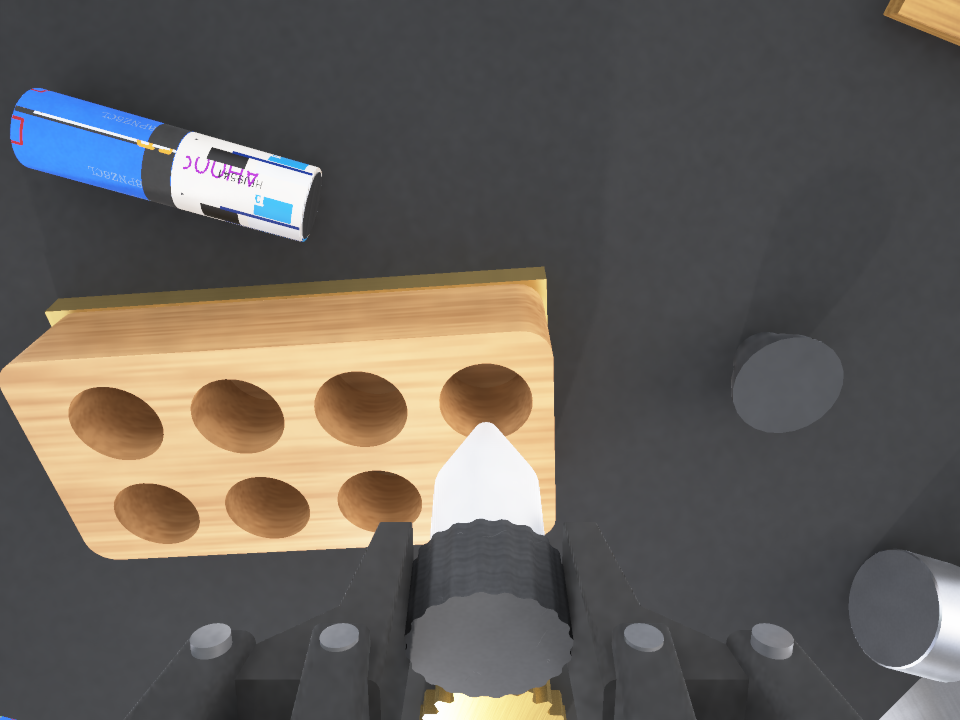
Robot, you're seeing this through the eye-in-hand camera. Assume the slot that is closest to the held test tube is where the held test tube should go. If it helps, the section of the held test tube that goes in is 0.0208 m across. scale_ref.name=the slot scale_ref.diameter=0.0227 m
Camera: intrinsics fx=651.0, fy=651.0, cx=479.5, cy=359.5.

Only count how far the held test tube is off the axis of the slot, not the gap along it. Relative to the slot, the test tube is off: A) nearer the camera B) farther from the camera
A
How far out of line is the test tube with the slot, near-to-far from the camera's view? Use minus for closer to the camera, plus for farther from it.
-2.0 mm
